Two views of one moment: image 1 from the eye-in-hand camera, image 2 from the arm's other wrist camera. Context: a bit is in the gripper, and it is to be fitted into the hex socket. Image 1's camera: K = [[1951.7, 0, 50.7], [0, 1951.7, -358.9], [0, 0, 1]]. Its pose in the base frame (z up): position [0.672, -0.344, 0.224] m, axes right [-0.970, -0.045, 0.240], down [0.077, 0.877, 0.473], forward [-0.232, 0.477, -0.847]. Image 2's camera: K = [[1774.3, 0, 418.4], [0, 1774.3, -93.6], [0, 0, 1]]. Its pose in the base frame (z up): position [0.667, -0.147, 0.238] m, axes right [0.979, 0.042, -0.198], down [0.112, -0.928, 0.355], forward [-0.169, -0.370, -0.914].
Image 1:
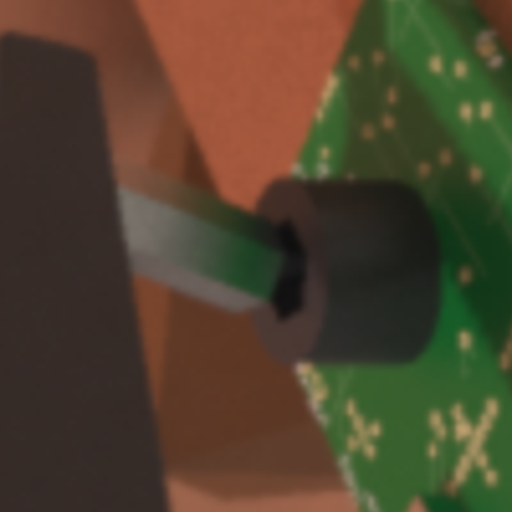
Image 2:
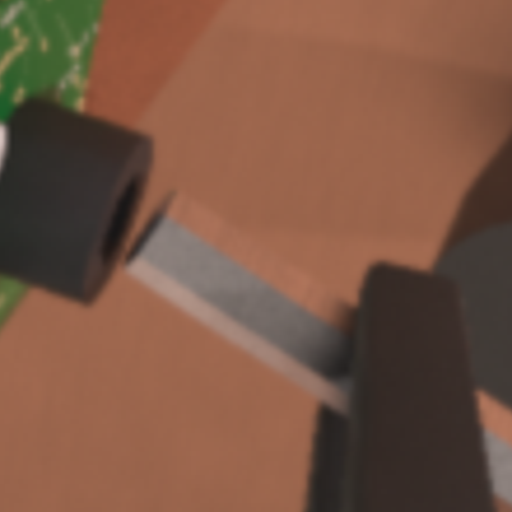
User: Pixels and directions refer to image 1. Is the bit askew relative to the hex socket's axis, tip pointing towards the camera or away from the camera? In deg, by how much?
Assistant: 11.9 degrees away
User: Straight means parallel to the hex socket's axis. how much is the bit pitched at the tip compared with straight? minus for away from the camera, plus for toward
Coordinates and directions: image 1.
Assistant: -11.9°
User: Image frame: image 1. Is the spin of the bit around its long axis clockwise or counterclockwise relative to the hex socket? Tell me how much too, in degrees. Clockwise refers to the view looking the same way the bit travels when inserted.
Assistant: 0.0 degrees
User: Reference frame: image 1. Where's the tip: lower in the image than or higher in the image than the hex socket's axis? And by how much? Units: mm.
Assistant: 0.1 mm higher
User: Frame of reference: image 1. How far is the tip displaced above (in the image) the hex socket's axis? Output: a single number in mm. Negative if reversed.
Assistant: 0.1
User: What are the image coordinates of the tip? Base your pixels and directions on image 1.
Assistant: (258,267)
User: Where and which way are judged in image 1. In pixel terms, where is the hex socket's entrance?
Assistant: (284,269)
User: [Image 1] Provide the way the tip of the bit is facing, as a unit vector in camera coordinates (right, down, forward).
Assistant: [0.81, 0.44, 0.40]
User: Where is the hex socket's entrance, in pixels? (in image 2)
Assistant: (119,220)
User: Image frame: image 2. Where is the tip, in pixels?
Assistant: (146,226)
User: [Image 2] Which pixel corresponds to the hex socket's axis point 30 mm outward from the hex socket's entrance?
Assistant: (467,342)
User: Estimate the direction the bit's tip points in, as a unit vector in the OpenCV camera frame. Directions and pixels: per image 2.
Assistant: [-0.81, -0.57, -0.11]
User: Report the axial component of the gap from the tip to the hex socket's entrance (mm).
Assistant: 2.2
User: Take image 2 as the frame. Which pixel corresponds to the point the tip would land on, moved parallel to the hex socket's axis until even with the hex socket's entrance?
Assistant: (121,217)
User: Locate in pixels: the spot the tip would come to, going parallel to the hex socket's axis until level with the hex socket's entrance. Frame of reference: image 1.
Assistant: (283,267)
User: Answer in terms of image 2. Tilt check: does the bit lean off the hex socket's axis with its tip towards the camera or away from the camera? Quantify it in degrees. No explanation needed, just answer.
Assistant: 15.0 degrees towards
